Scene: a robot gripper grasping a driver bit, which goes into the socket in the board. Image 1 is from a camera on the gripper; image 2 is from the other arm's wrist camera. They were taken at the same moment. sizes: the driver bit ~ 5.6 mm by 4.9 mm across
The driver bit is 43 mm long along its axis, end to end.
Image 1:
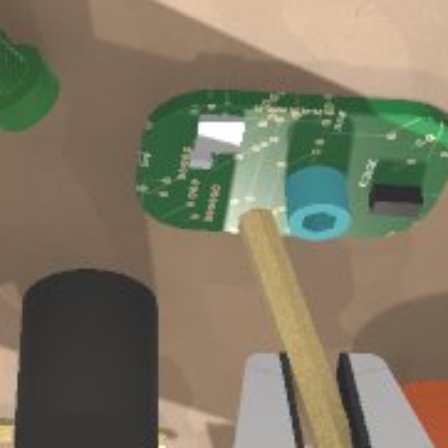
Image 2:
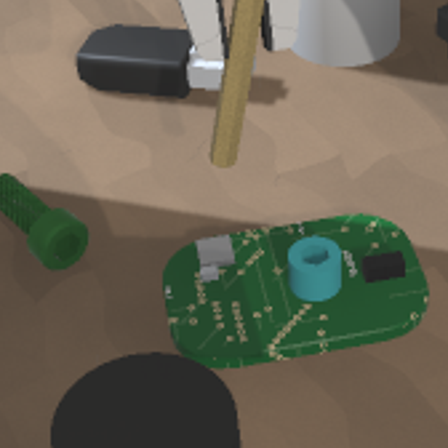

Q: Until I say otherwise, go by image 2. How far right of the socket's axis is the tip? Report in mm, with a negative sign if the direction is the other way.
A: -16.9
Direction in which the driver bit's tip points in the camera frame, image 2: [-0.14, 0.77, 0.62]
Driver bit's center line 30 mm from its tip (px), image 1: (315, 391)
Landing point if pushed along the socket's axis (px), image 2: (227, 208)
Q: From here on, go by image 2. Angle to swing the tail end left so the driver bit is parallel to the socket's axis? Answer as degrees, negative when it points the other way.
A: +13
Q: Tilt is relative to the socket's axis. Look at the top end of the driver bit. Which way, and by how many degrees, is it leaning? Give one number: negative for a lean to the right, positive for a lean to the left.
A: -13°
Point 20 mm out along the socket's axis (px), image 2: (311, 176)
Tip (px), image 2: (222, 161)
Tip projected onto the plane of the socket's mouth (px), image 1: (250, 150)
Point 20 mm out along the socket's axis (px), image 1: (328, 326)
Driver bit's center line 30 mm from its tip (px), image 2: (244, 28)
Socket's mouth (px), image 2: (314, 254)
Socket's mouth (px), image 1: (318, 222)
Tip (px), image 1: (253, 217)
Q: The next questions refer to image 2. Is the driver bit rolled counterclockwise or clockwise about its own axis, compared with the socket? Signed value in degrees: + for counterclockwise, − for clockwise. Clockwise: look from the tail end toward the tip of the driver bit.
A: +4
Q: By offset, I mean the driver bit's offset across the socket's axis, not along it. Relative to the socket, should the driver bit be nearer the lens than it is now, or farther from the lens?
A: Nearer
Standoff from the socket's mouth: 12.4 mm
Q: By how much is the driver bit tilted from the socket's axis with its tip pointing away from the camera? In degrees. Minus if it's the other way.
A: -4
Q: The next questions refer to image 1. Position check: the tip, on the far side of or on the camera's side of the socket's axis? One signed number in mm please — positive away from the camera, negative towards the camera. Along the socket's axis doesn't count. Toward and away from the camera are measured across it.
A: -20.8
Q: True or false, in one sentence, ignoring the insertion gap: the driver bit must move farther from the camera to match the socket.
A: True, it must move farther from the camera.
